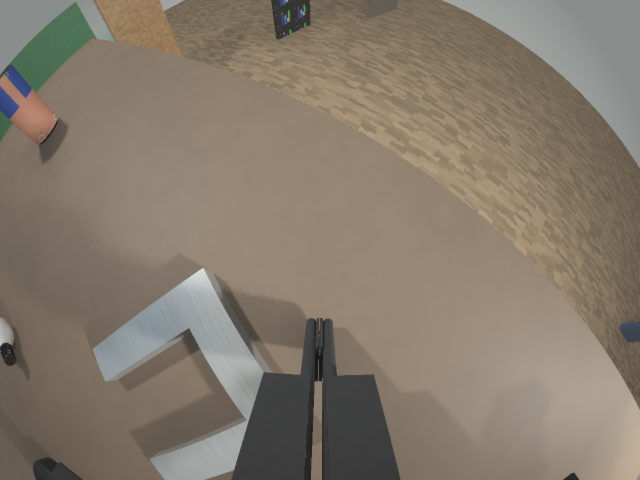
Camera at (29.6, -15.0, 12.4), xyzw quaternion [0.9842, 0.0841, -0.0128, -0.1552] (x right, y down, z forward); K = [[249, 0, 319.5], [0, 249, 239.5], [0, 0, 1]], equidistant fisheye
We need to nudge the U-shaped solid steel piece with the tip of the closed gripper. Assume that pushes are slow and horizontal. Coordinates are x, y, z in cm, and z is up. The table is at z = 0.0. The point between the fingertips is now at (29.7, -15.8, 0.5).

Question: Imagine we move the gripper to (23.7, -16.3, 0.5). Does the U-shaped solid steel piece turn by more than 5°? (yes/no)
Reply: yes

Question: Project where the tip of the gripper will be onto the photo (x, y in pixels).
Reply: (202, 318)

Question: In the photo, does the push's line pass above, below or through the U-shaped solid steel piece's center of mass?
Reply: Above it

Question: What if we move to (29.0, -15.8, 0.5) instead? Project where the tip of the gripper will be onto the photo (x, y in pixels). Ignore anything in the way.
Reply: (304, 332)

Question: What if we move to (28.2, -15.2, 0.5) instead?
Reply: (291, 316)

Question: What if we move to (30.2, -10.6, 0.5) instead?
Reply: (346, 232)

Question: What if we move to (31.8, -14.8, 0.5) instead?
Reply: (368, 319)
